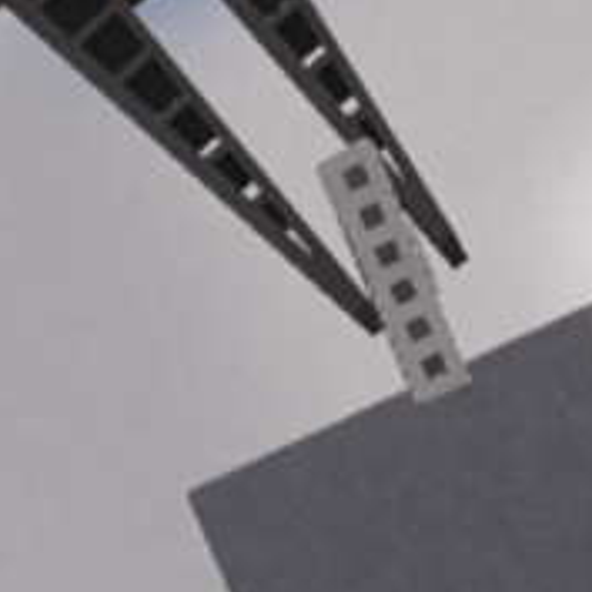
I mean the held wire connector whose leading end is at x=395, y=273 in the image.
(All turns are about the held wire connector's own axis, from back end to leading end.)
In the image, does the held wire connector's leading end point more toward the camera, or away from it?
Toward
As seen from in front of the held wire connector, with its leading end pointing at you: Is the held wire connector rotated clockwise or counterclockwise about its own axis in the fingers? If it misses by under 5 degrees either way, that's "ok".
Clockwise
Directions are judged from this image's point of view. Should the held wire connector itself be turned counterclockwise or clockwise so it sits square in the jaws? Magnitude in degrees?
Counterclockwise, 15.0 degrees
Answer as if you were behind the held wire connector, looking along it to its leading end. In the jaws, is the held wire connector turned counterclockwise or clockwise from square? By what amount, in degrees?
Counterclockwise, 15.0 degrees
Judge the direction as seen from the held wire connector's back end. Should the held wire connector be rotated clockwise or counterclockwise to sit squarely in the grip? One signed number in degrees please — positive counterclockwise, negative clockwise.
-15.0
